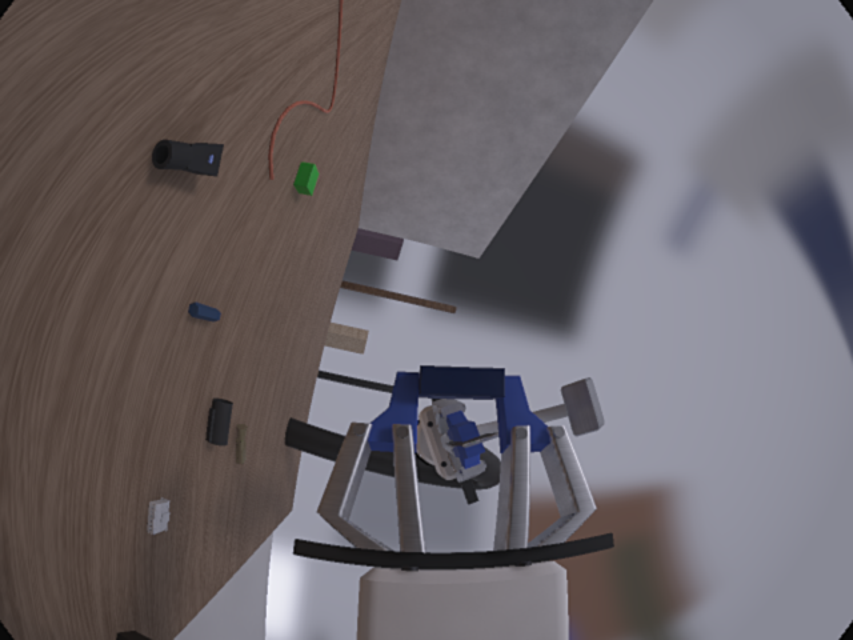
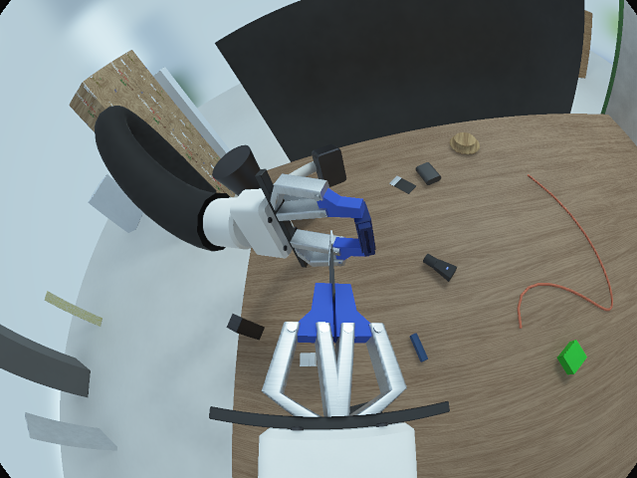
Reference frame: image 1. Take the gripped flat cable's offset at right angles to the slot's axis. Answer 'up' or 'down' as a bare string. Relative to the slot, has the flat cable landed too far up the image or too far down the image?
down
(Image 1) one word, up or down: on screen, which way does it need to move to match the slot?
up
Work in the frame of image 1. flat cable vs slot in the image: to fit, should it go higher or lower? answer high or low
high
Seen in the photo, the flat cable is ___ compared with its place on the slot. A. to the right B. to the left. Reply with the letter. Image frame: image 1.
A
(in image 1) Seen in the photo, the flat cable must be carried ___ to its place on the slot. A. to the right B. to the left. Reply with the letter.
B
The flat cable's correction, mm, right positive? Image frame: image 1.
-17.5 mm
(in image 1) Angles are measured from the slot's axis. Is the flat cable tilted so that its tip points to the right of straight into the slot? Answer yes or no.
yes
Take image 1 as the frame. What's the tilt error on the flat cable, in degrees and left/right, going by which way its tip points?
3° right
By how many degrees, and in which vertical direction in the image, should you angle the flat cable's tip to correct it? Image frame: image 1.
4° down
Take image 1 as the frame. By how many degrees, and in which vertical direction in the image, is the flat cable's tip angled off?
4° up
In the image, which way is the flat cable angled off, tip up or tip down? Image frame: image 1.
Tip up
